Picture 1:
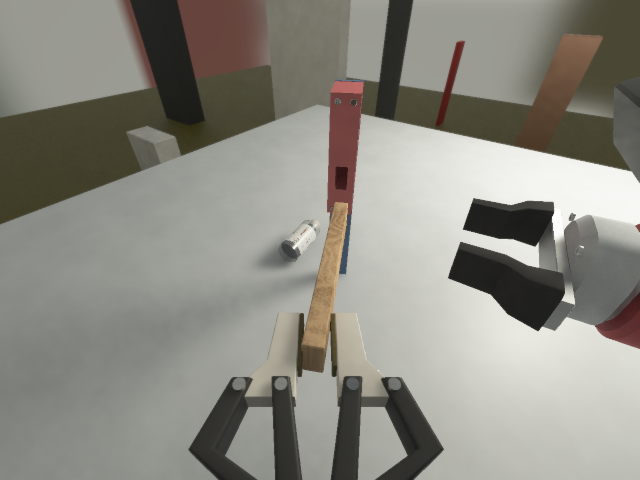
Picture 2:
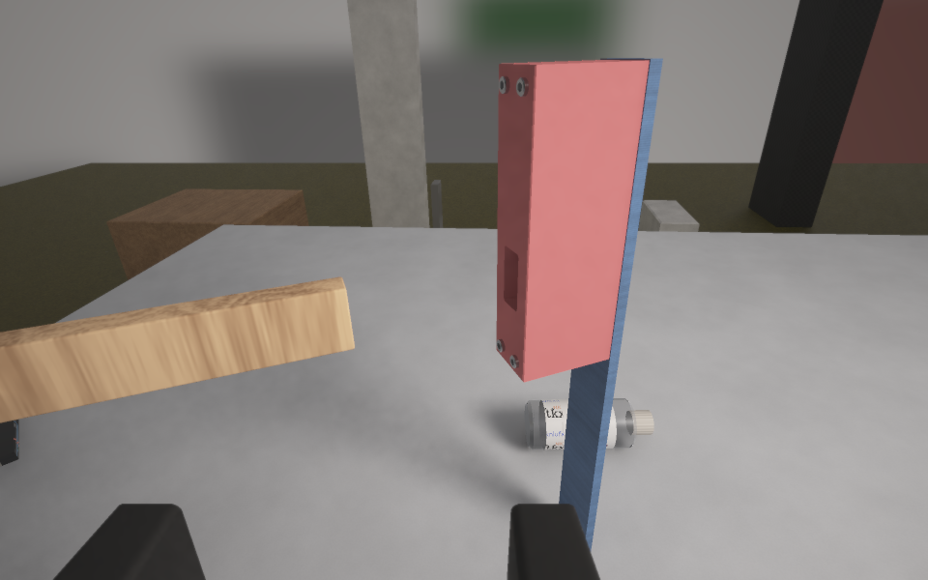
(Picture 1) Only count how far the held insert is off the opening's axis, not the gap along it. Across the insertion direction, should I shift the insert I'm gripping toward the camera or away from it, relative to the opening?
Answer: I should shift it away from the camera.

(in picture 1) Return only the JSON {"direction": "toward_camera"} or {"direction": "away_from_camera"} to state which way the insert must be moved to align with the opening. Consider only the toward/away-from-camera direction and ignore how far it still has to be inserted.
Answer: {"direction": "away_from_camera"}

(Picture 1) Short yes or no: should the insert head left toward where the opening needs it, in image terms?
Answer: Yes

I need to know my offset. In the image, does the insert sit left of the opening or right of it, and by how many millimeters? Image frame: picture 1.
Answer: Right of it, 3.7 mm
